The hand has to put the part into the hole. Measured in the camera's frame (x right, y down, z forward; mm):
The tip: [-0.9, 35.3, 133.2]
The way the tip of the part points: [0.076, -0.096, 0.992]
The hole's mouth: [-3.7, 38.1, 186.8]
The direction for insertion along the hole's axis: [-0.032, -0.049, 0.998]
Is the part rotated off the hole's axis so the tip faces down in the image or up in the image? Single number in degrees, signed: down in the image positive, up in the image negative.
-3
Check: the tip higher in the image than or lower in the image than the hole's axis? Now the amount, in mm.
Higher, 5 mm
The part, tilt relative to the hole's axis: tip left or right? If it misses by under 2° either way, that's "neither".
Right
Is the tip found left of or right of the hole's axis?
Right
